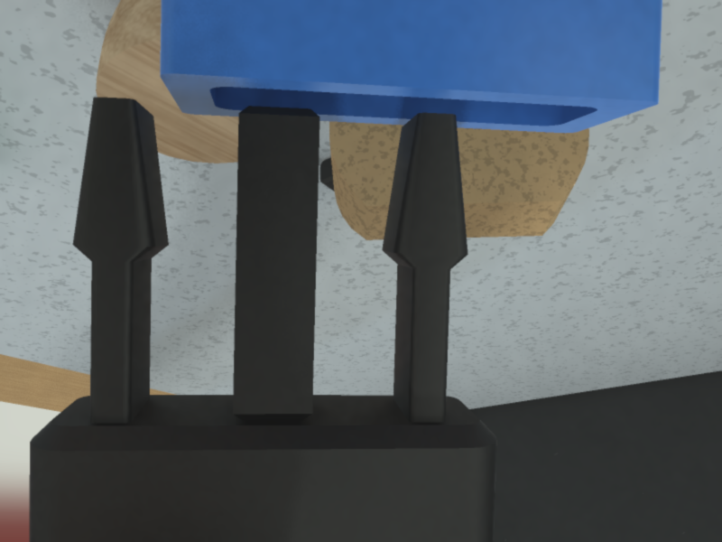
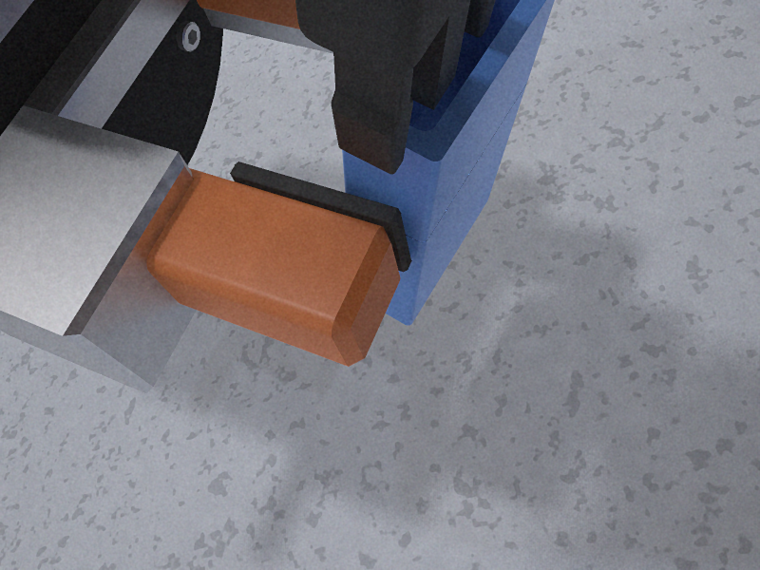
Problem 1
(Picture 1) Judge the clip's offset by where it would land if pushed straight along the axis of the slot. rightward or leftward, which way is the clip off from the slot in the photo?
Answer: leftward
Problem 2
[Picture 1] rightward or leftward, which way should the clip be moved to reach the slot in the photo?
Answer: rightward
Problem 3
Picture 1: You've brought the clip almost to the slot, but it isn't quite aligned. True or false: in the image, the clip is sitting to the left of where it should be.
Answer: True
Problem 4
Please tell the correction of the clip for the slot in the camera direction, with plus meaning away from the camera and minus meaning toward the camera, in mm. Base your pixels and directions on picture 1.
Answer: +1.2 mm
